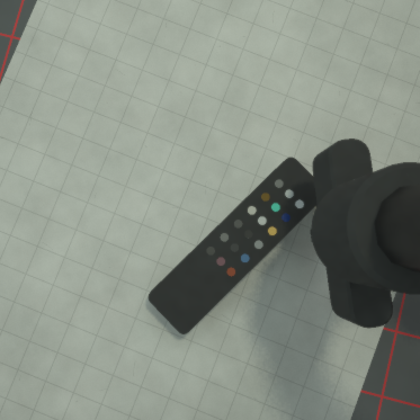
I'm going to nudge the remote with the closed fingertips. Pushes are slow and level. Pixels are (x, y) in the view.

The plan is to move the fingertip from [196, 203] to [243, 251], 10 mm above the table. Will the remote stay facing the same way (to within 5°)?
Yes.
